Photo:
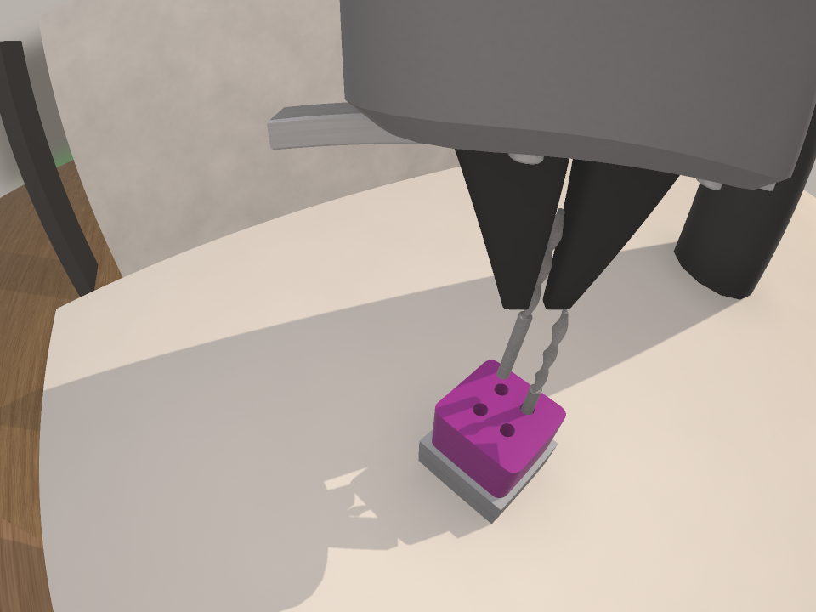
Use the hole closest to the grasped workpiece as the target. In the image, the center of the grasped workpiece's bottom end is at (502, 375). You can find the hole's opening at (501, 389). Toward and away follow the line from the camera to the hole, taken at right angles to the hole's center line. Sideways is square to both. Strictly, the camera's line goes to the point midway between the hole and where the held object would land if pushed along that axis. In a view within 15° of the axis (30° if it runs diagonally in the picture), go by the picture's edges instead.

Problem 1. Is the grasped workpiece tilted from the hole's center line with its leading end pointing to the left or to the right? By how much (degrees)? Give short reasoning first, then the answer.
Leading end at (502, 375)
50 mm back along its center line: (552, 237)
If it were straight, that would be at (537, 240)
The difference has a component of 14.7 px to the right
At about 4.25 px/mm, that's 14.7 / 4.25 = 3.5 mm
Its top leans asin(3.5 / 50) = 4° that way, so its leading end points to the left
Answer: 4 degrees left
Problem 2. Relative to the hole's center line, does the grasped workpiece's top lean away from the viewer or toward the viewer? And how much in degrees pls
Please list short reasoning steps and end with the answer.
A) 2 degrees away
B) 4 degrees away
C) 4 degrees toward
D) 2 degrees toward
If it were straight, the grasped workpiece would be seen about 39° from end-on
It's seen about 43° from end-on
Its top leans 43 - 39 = 4° away from the viewer, so its leading end points toward the viewer
Answer: B
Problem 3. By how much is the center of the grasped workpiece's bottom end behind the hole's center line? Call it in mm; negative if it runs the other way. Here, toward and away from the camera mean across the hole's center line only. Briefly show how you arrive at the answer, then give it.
Leading end at (502, 375), hole at (501, 389)
Gap along the axis ≈ 10.0 mm
Pushed straight in, it lands at (496, 393)
Its miss has a component of 5.3 px toward the viewer
Scale that way ≈ 2.38 px/mm
Offset = 5.3 / 2.38 = 2.2 mm
Answer: -2.2
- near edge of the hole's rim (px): (499, 395)
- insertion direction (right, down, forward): [0.00, 0.74, 0.68]
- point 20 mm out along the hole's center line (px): (513, 350)
